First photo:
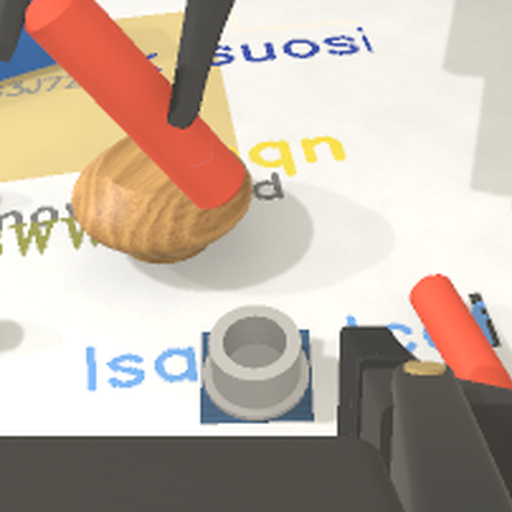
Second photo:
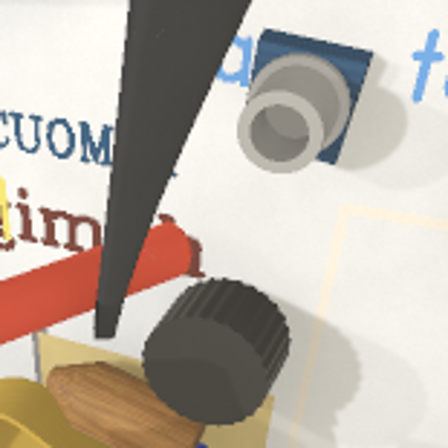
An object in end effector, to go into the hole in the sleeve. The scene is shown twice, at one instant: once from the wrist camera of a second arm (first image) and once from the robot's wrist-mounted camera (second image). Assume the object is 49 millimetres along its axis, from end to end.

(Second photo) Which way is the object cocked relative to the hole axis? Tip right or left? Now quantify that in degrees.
right, 31 degrees

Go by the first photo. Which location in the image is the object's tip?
(223, 190)

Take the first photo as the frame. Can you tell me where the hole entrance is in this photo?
(254, 341)

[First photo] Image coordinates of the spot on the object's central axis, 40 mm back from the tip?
(82, 38)

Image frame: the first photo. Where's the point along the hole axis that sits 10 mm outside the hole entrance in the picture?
(253, 313)

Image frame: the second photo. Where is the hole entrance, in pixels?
(279, 134)

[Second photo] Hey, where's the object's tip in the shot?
(179, 246)

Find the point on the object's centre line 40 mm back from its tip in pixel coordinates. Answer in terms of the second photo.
(6, 311)

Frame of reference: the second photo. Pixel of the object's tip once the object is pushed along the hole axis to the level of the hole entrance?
(261, 127)

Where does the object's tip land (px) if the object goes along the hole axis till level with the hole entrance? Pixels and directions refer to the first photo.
(234, 340)
